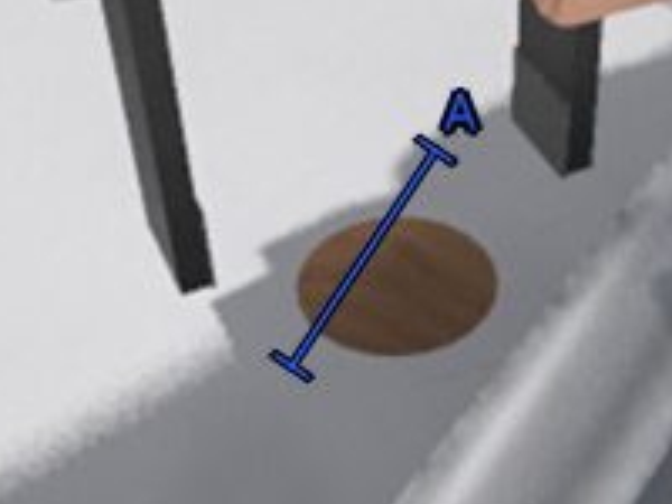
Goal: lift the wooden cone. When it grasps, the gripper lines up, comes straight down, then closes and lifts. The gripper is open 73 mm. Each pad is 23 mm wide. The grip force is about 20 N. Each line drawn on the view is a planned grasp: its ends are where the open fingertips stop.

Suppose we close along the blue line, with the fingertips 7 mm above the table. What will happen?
It slips out of the fingers as they lift.
